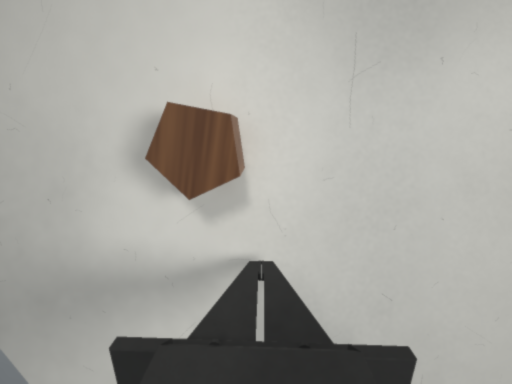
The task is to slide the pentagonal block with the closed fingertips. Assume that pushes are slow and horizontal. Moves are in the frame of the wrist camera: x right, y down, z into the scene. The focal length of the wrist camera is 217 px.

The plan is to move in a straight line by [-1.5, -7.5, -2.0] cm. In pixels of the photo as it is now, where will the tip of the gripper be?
[239, 155]

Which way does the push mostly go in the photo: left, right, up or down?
up

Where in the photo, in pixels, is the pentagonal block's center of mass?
[202, 149]

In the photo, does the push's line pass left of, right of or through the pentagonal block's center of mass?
Right of it

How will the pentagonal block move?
It slides, and turns counterclockwise by about 15° (seen from above).
